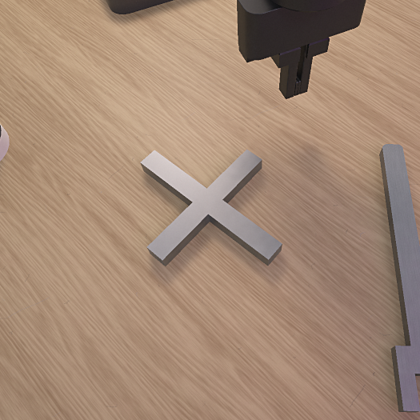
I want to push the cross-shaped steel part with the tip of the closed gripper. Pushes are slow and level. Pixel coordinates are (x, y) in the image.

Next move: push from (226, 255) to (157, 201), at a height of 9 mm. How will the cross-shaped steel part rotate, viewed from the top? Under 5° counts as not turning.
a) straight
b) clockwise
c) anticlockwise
b

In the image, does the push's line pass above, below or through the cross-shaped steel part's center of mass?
Below it

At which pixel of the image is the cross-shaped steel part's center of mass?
(208, 205)
